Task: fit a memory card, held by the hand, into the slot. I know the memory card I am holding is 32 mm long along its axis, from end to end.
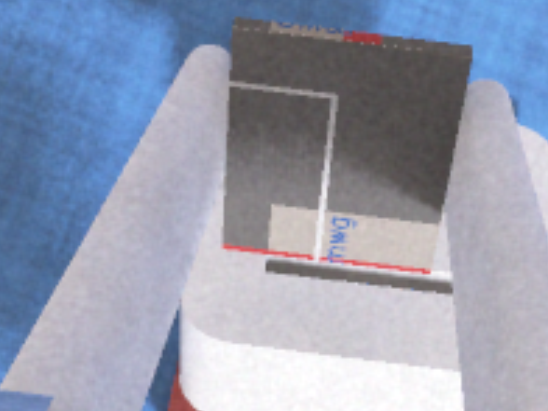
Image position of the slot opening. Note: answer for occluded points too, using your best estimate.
(370, 273)
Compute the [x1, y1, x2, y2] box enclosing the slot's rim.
[264, 251, 474, 296]
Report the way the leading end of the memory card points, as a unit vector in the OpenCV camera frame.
[-0.08, 0.71, 0.70]
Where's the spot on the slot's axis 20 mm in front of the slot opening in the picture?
(389, 151)
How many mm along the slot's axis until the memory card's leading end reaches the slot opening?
5.3 mm
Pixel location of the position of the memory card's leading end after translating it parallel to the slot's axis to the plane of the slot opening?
(323, 287)
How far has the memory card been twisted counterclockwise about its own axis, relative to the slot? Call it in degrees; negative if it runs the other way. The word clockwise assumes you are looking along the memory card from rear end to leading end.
0
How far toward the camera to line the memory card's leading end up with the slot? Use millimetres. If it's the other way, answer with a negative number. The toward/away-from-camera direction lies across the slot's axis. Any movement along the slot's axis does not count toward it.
-3.1
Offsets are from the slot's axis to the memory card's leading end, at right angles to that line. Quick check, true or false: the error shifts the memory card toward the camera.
True
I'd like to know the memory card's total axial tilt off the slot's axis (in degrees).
1
